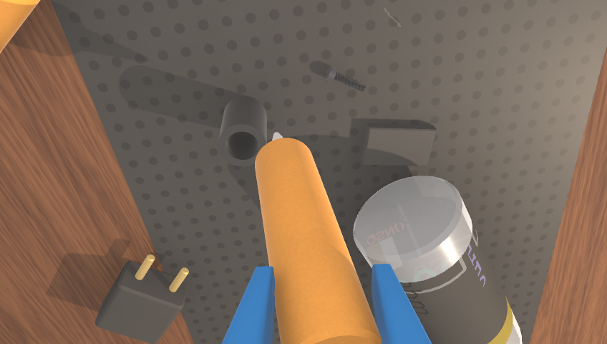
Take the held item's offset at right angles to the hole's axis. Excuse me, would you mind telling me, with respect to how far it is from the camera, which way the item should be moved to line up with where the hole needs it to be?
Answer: Farther from the camera

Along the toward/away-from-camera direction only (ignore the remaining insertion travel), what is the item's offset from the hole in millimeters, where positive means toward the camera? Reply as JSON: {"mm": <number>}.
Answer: {"mm": 9.2}

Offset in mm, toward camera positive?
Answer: 9.2 mm

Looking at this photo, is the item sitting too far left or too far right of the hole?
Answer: It's sitting too far right.

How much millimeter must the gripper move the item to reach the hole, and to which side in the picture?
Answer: 12.9 mm to the left

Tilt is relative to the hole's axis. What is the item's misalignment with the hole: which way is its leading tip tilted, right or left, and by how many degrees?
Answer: Left, 6 degrees

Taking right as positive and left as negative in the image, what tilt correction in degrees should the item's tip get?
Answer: 6°
